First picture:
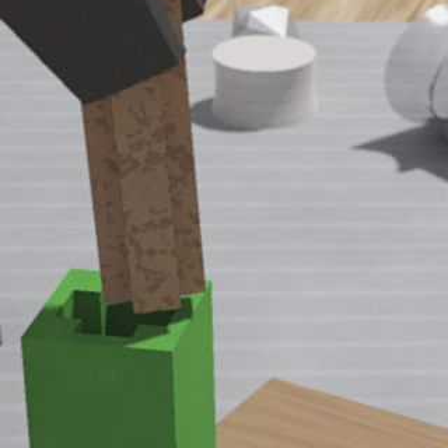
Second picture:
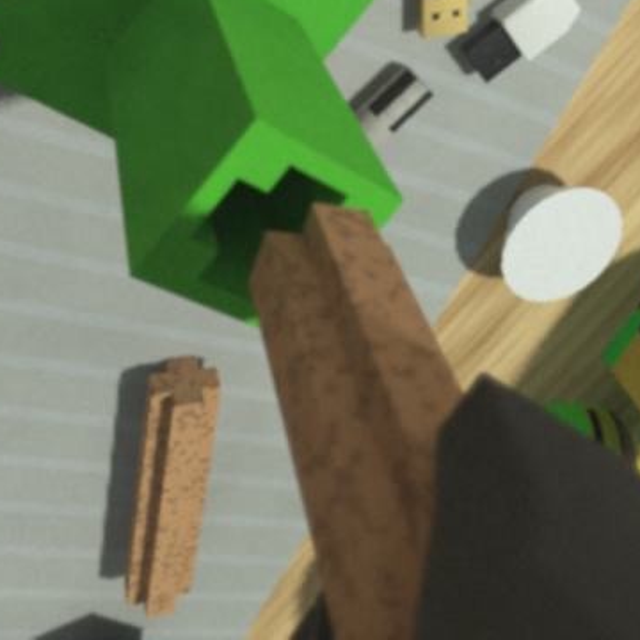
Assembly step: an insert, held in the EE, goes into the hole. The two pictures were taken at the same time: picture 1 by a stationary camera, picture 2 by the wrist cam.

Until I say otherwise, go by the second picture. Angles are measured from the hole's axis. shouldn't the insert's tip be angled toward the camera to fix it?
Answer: yes
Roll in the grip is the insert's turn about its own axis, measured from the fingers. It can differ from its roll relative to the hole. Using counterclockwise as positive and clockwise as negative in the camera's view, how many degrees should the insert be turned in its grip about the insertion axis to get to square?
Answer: -14°
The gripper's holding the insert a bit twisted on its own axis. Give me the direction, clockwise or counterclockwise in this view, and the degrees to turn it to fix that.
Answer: Clockwise, 14°
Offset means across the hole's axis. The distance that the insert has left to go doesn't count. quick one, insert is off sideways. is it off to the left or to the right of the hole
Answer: to the right
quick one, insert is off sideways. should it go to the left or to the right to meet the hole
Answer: to the left
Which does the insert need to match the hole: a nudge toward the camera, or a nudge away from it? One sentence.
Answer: It needs a nudge toward the camera.
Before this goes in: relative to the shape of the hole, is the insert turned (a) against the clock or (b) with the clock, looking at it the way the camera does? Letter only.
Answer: a
